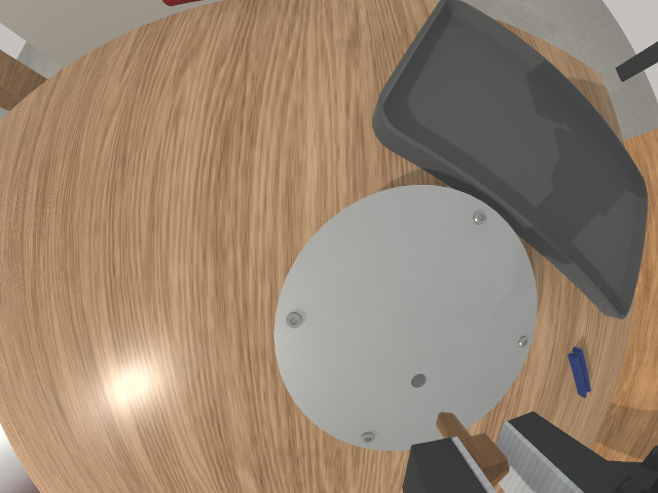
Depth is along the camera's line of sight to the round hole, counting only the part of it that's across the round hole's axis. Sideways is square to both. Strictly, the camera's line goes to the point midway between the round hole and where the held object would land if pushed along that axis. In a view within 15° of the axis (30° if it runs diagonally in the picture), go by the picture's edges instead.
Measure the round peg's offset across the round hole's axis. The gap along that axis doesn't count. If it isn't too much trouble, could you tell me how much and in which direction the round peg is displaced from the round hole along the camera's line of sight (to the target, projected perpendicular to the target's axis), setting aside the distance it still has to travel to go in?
4.6 mm toward the camera
